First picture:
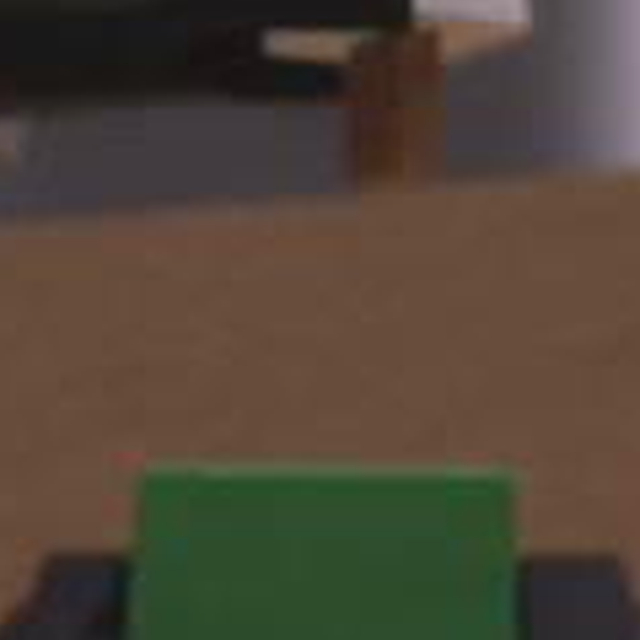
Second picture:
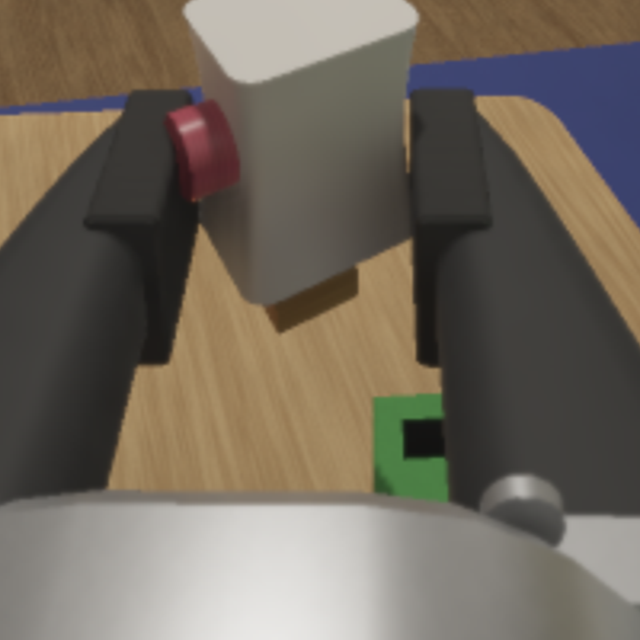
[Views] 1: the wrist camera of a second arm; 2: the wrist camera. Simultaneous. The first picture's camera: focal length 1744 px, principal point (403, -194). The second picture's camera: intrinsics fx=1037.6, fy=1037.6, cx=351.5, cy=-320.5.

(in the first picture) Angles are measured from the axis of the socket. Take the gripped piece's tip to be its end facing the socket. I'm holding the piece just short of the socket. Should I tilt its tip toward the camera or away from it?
Toward the camera.
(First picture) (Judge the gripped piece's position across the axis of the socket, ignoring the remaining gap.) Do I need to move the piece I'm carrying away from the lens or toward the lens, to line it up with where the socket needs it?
I need to move it toward the lens.
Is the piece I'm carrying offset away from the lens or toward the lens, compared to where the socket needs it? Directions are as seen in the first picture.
It's offset away from the lens.
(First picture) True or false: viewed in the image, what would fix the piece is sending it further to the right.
True
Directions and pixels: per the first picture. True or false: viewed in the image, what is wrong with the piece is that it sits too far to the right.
False
